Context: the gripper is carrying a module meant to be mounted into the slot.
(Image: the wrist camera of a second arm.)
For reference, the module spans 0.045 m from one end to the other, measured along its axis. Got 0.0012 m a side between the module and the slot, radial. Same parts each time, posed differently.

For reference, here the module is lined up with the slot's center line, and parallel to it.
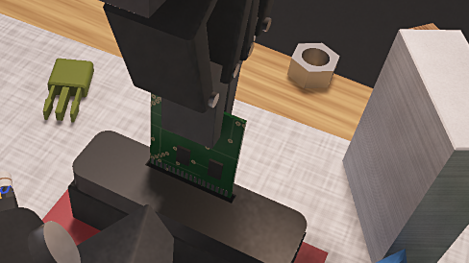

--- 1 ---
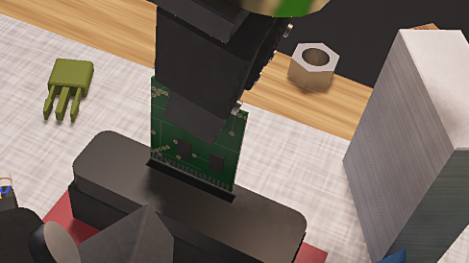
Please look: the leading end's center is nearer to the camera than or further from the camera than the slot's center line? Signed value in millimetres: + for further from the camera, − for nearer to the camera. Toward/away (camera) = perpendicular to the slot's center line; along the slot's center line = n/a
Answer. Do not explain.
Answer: 0.0
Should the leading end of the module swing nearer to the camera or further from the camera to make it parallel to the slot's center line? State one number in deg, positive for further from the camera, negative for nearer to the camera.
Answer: 0
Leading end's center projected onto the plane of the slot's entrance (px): (190, 179)

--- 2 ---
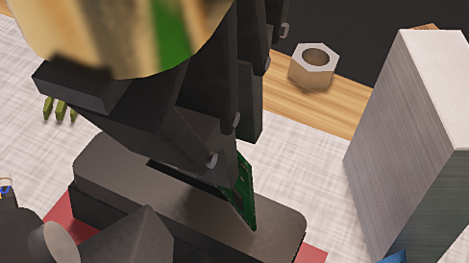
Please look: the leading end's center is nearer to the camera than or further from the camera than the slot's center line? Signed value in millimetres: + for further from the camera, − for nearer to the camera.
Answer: -7.8
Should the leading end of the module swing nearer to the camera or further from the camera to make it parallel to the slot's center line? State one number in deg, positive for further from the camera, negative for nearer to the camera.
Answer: -7
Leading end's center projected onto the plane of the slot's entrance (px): (227, 200)

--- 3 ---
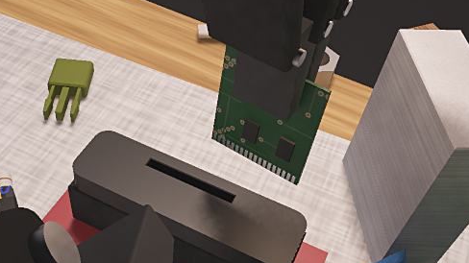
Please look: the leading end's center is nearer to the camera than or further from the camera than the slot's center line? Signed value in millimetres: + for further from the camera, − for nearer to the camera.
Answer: -3.9
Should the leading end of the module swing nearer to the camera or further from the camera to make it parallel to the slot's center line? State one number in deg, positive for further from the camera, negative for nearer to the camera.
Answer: 2
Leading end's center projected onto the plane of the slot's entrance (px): (245, 196)

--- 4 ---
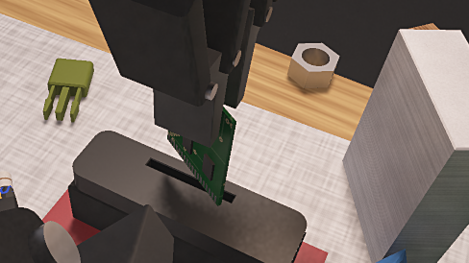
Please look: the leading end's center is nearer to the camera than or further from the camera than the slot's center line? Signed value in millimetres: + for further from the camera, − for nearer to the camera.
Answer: -8.0
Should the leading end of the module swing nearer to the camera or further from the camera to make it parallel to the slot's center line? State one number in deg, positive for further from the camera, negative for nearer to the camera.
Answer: 0
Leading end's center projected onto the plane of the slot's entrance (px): (190, 195)

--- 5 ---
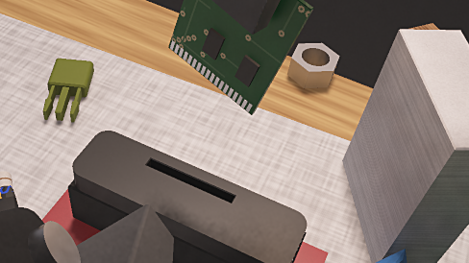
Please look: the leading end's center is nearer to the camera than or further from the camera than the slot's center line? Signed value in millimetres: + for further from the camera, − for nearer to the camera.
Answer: -1.4
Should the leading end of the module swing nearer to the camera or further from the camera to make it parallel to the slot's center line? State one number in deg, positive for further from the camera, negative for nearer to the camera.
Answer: -3
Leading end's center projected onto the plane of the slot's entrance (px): (197, 183)

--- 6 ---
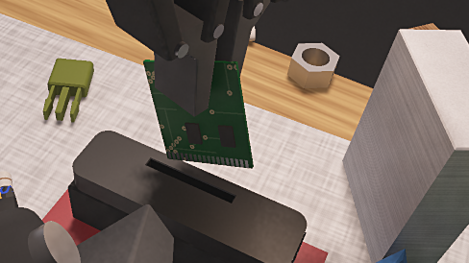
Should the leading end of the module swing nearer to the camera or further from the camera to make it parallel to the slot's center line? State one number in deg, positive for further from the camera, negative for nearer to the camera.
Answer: 15
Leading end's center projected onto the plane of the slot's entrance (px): (206, 181)

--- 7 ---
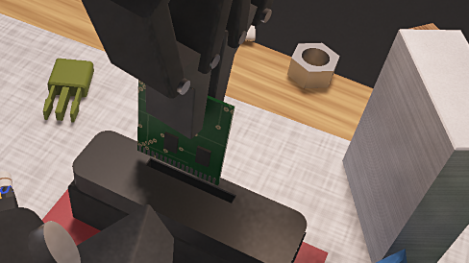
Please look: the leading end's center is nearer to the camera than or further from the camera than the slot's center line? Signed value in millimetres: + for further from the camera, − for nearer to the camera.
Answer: 2.6
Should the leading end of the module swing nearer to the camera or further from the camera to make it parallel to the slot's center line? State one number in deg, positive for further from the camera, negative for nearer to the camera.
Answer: 0
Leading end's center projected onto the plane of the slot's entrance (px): (177, 173)
